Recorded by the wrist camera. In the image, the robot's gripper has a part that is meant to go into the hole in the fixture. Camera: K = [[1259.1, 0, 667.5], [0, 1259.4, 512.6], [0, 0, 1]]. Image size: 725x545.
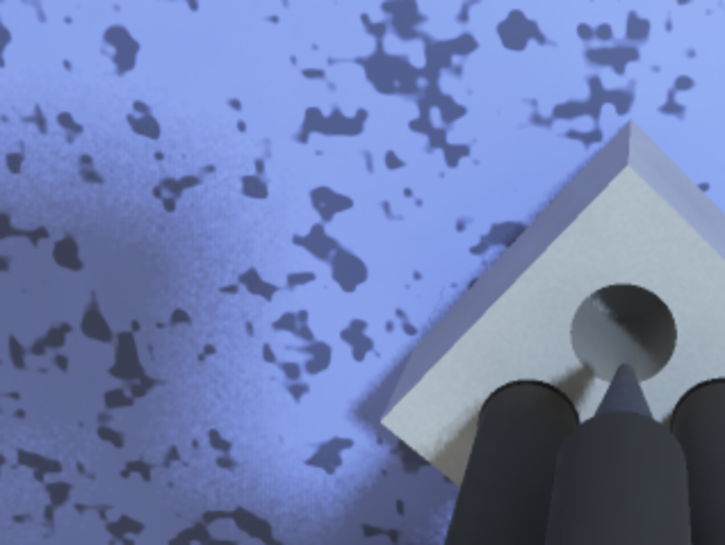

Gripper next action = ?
It's lined up and straight, so push it straight in.
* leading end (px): (625, 371)
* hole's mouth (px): (623, 335)
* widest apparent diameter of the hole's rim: 106 px
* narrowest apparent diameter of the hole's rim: 100 px
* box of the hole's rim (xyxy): [570, 284, 676, 384]
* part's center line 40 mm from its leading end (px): (619, 508)
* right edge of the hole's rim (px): (676, 338)
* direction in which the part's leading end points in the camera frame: [-0.01, -0.47, 0.88]
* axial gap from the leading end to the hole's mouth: 0.016 m
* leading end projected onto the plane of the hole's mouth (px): (627, 331)
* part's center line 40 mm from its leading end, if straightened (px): (619, 508)
